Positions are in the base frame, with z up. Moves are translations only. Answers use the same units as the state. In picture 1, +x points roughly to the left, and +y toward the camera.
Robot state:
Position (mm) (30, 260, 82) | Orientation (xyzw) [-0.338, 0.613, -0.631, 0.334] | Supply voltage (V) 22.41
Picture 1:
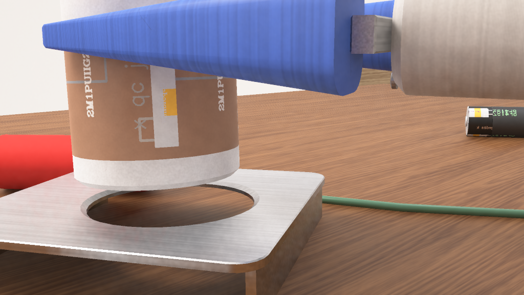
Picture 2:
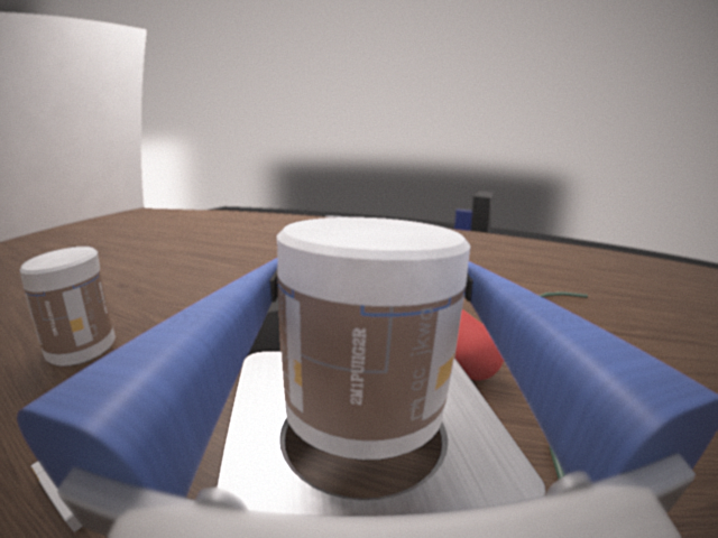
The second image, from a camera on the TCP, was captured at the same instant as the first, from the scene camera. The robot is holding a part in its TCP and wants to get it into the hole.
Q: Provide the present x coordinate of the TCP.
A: 30
